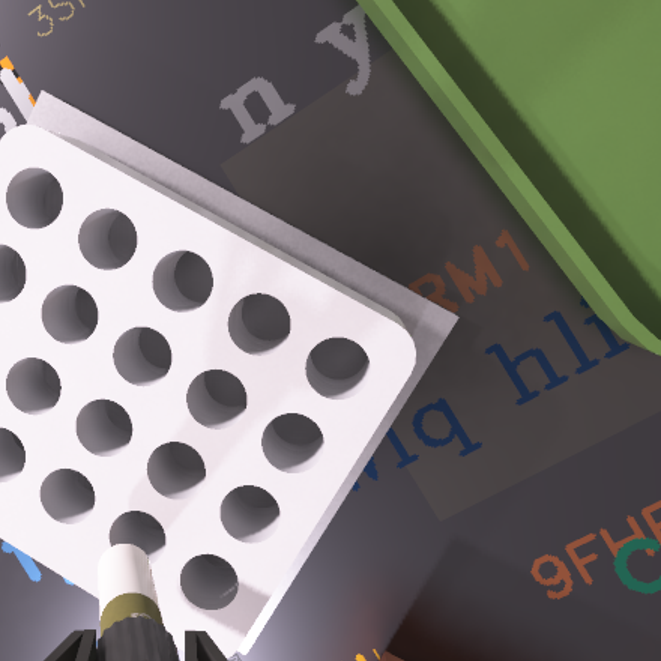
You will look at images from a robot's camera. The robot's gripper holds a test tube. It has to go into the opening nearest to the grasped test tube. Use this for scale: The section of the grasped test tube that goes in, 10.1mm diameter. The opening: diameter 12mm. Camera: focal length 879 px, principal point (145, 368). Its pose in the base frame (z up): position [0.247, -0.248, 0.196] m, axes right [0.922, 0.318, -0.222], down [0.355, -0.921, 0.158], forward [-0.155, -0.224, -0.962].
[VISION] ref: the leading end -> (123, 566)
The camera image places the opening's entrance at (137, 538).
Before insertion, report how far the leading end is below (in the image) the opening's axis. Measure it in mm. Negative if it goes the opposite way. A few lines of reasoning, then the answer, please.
Leading end at (123, 566), opening at (137, 538)
Gap along the axis ≈ 11.2 mm
Pushed straight in, it lands at (137, 546)
Its miss has a component of 7.6 px toward the bottom of the picture
Scale that way ≈ 4.67 px/mm
Offset = 7.6 / 4.67 = 1.6 mm
Answer: 1.6
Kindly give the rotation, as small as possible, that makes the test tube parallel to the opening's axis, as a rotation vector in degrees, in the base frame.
[7, -16, 0]
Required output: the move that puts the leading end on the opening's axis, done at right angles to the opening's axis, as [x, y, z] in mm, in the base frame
[-0.5, 1.6, 0.0]
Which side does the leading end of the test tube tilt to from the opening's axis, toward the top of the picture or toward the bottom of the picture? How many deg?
1° down
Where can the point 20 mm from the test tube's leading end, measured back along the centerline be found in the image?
(129, 609)
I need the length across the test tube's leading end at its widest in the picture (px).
47
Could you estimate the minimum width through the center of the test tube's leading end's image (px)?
45
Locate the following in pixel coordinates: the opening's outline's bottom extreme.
(137, 566)
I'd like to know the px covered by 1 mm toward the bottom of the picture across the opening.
4.7
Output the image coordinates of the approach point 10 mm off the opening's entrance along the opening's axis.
(125, 556)
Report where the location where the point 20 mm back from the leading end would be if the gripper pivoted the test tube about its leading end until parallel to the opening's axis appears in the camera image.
(95, 611)
